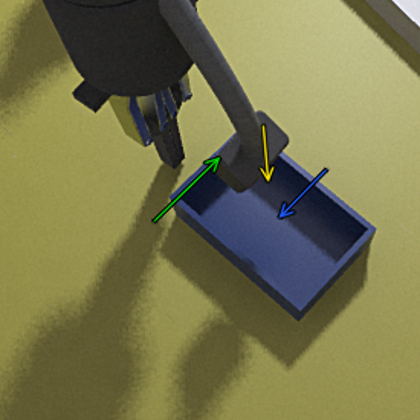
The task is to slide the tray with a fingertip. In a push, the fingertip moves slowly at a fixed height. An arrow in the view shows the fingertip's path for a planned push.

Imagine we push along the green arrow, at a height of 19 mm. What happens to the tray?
It slides, and turns clockwise by about 30° (seen from above).
